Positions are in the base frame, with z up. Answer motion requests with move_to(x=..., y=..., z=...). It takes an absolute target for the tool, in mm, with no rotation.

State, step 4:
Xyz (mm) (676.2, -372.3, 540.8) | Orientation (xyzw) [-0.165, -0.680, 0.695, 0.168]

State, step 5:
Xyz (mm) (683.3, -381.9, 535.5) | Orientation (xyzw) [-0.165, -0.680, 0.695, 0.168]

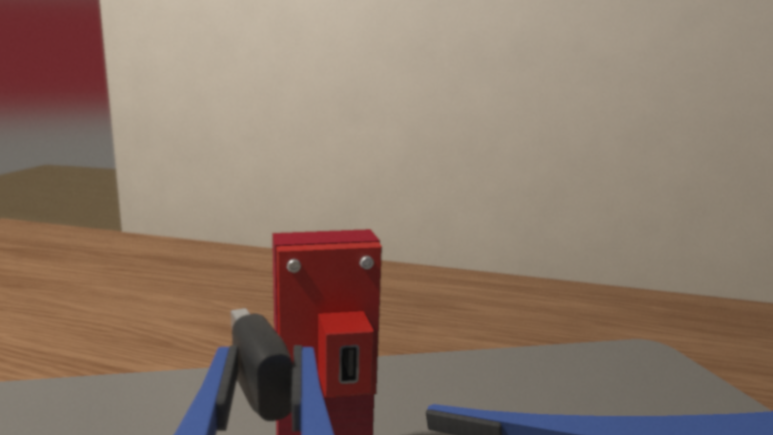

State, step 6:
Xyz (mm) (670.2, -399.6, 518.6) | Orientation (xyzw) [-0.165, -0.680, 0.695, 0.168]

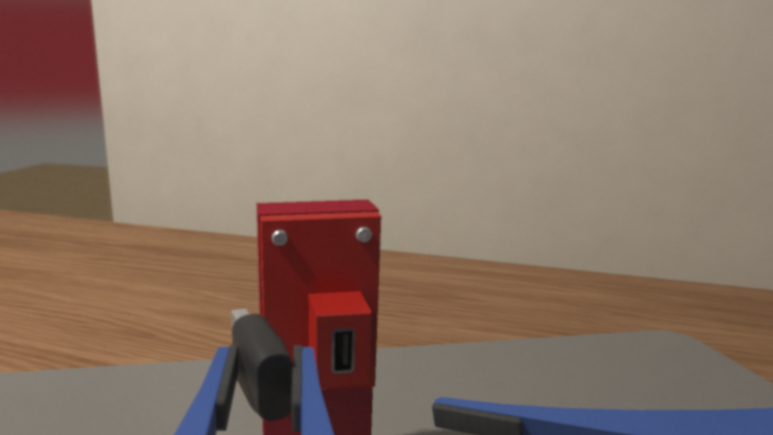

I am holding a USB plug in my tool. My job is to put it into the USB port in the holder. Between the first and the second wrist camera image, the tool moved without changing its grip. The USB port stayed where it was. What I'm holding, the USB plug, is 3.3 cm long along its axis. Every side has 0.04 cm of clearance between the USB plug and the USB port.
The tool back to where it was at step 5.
move_to(x=683.3, y=-381.9, z=535.5)
